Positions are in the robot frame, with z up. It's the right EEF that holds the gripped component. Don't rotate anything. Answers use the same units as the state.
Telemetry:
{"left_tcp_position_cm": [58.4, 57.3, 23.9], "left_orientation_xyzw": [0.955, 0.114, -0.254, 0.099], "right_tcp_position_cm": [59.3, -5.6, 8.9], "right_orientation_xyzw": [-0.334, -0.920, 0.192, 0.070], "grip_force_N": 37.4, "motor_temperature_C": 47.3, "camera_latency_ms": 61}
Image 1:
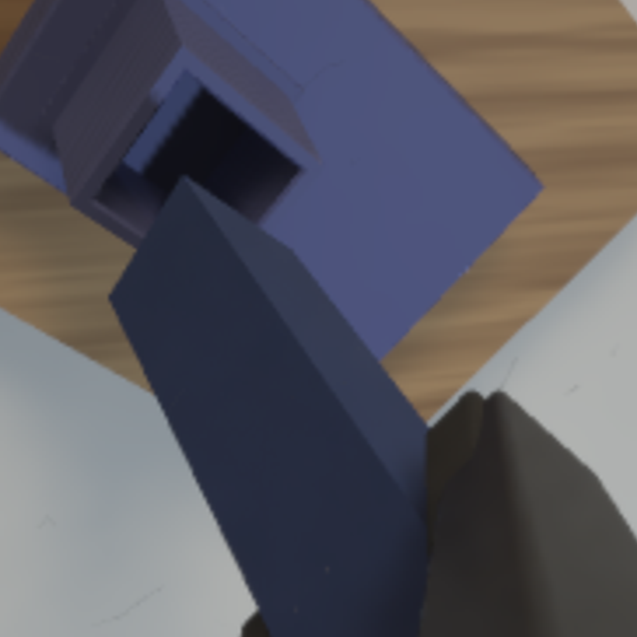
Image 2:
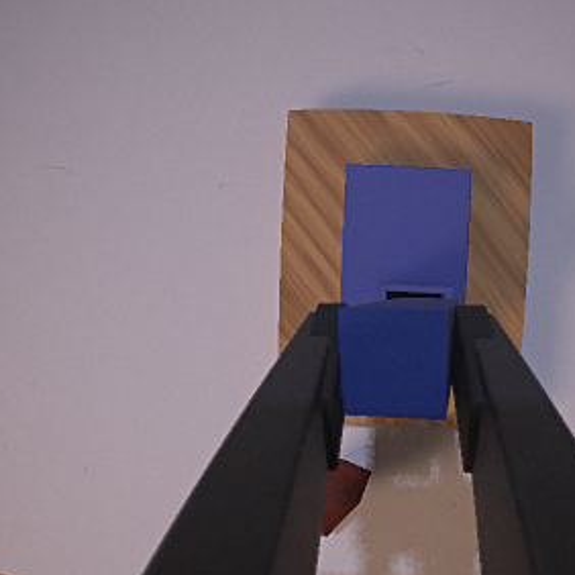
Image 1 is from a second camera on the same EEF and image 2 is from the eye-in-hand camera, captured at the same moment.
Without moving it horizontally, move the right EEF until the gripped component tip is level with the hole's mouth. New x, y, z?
[59.3, -5.6, 7.3]
